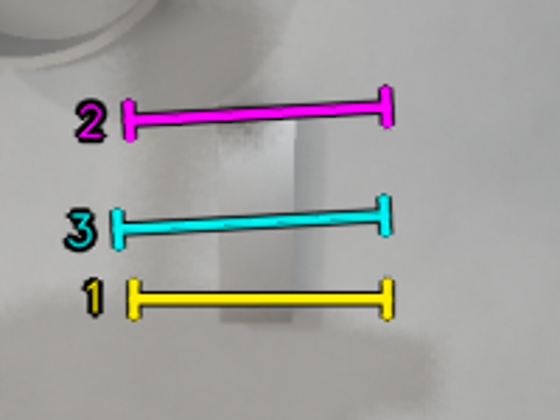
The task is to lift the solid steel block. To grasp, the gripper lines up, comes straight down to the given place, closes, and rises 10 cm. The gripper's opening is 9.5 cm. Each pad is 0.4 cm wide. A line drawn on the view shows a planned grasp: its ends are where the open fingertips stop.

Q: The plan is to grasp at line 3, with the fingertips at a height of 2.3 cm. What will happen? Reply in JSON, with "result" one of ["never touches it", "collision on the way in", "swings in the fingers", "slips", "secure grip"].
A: {"result": "never touches it"}
